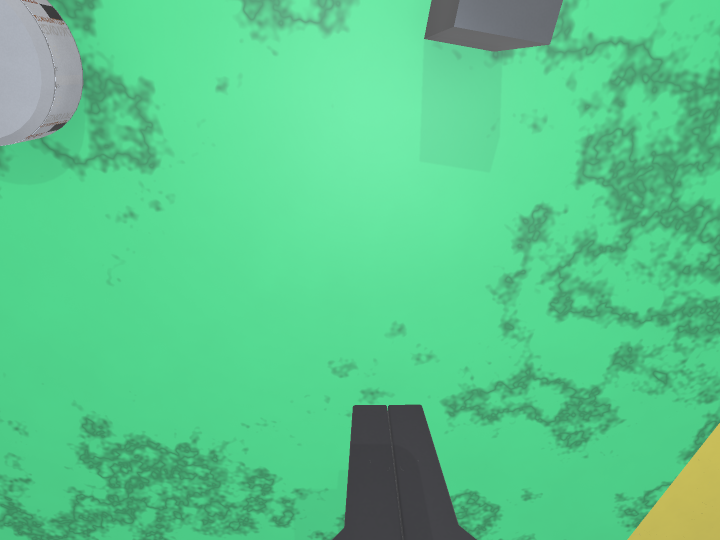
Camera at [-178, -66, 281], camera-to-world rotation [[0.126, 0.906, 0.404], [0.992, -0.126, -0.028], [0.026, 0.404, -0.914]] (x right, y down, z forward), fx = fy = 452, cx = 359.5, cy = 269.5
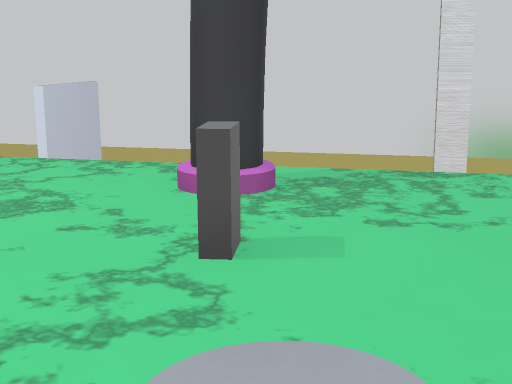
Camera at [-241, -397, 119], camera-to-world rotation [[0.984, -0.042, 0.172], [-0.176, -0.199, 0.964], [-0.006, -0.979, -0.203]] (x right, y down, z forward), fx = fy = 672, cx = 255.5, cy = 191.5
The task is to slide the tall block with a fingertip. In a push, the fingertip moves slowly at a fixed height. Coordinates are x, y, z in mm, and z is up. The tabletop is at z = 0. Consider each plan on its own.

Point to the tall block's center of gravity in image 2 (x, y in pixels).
[219, 188]

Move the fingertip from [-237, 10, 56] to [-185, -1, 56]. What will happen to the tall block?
It starts to tip over.

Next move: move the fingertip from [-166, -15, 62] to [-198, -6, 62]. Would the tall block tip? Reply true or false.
true
